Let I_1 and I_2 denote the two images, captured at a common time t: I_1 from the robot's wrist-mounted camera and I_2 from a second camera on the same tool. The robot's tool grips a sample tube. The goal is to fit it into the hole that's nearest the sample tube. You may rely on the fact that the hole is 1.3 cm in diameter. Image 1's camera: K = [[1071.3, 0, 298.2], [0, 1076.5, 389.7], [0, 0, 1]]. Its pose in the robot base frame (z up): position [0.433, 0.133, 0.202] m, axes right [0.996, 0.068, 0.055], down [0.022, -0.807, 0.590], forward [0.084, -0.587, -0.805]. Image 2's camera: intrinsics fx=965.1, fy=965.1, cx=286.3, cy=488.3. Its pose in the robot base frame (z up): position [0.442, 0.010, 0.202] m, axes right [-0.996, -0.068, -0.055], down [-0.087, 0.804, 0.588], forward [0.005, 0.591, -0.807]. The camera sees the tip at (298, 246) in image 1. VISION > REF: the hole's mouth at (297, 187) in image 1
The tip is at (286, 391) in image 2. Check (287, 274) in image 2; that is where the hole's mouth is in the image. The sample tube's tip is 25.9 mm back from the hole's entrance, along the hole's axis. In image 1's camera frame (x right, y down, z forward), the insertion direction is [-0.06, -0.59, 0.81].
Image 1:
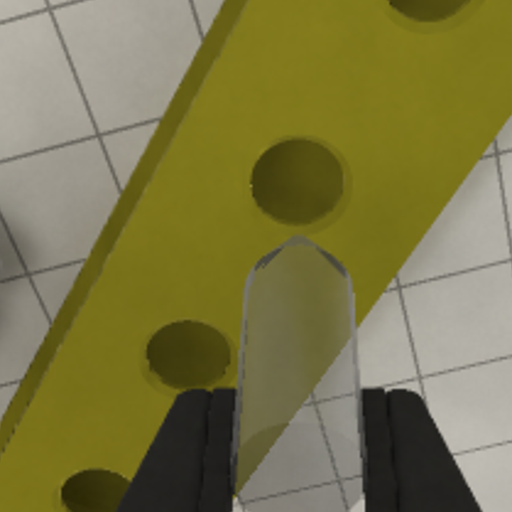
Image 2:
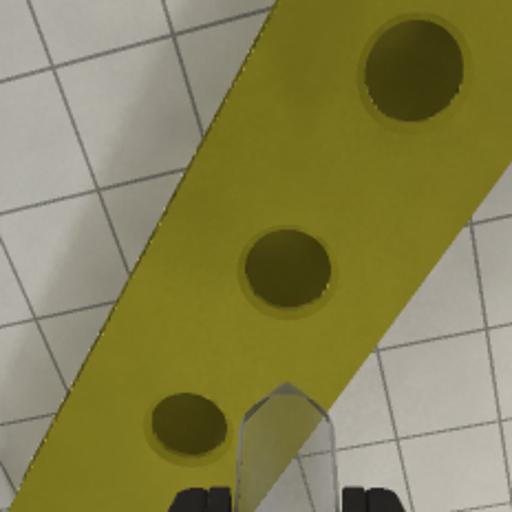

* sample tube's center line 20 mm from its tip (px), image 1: (298, 343)
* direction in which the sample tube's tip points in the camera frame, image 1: [0.00, -0.59, 0.81]
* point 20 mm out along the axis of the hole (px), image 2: (279, 335)
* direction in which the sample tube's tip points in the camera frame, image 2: [0.00, -0.59, 0.81]
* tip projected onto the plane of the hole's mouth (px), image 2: (296, 305)
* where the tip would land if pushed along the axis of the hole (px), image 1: (288, 152)
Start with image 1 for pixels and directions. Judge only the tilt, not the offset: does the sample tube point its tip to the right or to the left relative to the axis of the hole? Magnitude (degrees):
3° right
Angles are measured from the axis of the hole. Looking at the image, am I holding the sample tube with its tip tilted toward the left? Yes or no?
No
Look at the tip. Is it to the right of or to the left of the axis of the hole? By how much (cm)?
0.07 cm left
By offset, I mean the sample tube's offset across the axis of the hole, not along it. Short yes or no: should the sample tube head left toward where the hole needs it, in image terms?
No
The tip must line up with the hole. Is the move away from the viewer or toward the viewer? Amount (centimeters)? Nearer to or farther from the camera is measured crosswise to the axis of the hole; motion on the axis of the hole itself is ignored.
0.52 cm away
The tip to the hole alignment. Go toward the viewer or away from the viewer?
away
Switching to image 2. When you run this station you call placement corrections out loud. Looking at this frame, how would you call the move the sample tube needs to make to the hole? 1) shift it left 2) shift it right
1
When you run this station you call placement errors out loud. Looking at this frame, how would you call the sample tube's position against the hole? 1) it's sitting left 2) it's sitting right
2
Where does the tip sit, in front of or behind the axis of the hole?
behind
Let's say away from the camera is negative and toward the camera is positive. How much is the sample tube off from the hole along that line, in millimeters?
-4.9 mm
